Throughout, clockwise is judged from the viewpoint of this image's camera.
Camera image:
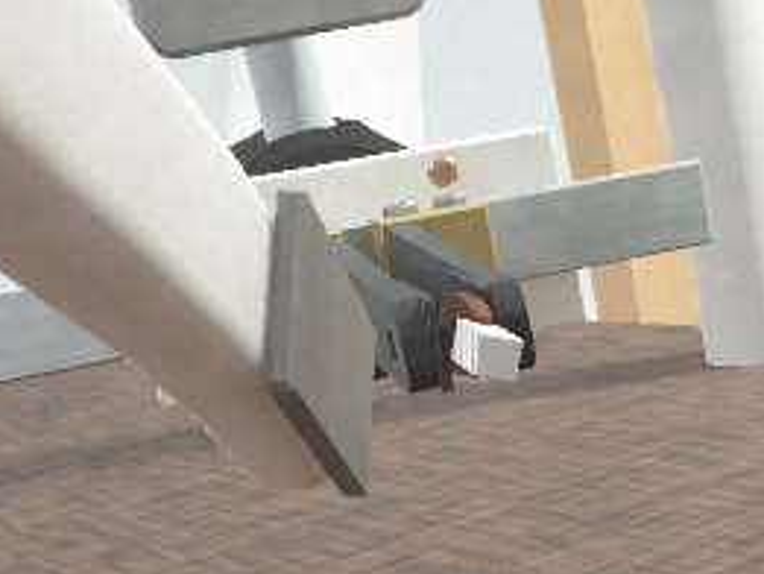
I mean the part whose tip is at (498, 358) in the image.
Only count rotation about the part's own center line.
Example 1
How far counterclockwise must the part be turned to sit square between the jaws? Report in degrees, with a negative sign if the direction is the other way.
+22
